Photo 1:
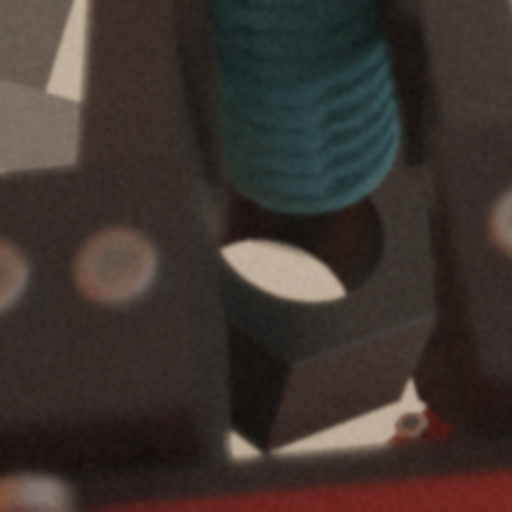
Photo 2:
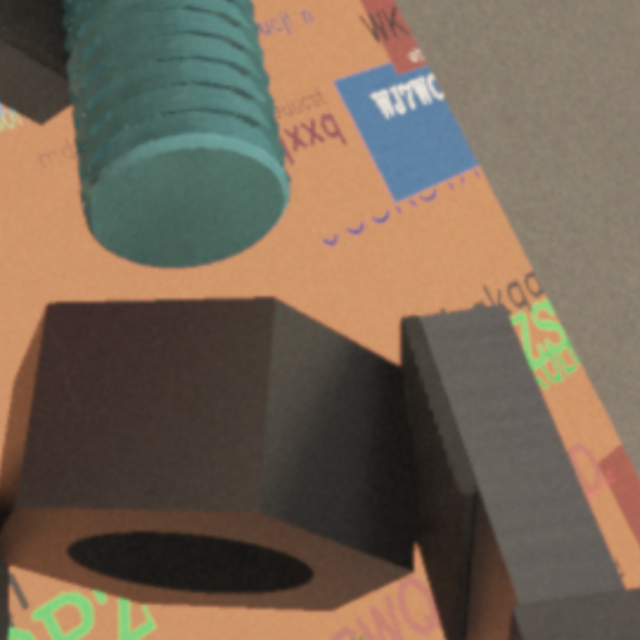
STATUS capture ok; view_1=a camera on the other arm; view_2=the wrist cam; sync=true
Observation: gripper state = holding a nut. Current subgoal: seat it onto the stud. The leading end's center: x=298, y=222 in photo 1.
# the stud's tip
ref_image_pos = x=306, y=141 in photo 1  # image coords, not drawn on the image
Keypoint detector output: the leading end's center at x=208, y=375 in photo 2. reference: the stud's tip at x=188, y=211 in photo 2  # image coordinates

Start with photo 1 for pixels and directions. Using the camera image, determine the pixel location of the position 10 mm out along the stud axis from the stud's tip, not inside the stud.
x=312, y=202
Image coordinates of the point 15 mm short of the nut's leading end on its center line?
x=274, y=301
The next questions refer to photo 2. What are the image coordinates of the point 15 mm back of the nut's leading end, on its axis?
x=192, y=541
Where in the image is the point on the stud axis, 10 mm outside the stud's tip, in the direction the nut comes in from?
x=201, y=300
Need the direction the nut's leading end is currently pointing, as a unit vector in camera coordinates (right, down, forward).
[0.09, -0.91, 0.40]
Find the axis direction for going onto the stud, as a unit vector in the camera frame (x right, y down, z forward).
[-0.12, -0.84, 0.53]
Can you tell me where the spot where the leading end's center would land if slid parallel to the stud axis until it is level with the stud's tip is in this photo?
x=186, y=230
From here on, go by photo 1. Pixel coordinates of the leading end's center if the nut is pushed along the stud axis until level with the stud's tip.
x=287, y=128
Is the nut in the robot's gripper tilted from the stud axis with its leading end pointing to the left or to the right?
right
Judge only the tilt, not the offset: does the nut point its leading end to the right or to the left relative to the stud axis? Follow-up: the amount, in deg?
right, 15 deg
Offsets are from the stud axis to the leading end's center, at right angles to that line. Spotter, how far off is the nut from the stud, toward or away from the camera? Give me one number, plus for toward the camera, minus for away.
-2.1 mm
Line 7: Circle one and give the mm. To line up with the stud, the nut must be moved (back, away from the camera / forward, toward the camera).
Forward, toward the camera, 2.1 mm
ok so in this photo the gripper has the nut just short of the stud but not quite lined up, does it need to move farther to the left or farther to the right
farther to the right
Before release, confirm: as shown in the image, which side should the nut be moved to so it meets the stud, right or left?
Right
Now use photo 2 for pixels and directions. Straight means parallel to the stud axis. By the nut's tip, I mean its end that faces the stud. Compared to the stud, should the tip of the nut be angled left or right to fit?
Left.
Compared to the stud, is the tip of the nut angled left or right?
Right.
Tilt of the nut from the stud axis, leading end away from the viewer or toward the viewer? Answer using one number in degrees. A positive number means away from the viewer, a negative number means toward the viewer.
-8
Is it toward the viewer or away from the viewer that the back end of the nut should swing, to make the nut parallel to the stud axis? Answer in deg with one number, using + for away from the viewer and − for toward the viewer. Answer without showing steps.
-8
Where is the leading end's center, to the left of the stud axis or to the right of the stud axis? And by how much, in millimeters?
left, 0.4 mm
